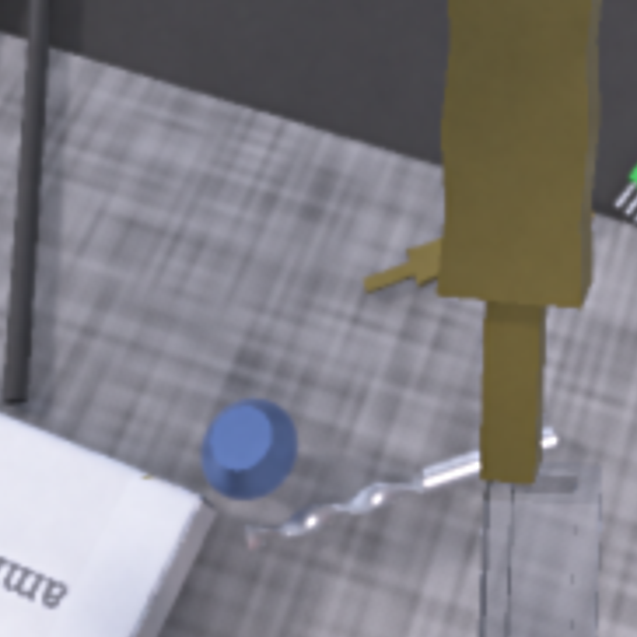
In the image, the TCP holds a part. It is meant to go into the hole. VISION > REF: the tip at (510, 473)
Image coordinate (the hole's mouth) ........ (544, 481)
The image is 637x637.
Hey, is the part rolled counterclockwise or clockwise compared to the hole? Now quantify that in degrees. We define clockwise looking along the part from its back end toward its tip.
Can't tell exactly from this view: somewhere between 21° clockwise and 9° counterclockwise. A closer look or another angle would help.
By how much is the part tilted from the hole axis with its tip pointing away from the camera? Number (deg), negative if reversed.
+7
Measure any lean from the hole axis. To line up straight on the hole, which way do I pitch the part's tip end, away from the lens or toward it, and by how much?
Toward the lens, 7°
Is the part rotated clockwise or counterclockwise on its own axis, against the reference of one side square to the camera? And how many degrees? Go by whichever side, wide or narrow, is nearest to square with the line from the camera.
Can't tell exactly from this view: probably between 20° clockwise and 10° counterclockwise. A closer look or another angle would help.
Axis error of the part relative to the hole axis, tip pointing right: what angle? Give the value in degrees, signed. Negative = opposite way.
0
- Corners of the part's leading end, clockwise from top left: (487, 460), (541, 465), (533, 486), (478, 480)
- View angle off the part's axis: 61°
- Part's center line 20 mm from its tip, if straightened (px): (521, 185)
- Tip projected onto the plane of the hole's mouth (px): (510, 481)
